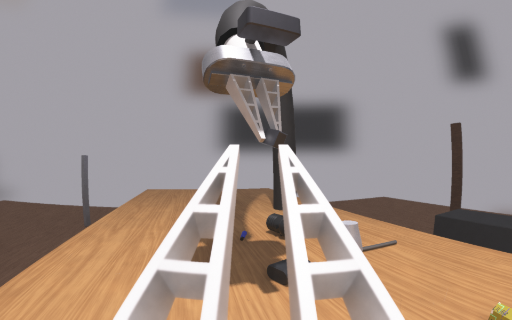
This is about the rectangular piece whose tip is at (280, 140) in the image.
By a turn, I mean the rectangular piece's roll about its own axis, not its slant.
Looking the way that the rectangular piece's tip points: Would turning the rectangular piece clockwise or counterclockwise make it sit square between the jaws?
Clockwise

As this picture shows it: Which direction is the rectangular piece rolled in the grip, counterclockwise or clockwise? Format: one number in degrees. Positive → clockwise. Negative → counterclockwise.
20

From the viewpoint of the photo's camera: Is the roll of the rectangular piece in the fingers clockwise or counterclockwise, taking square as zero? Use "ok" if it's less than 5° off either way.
Clockwise
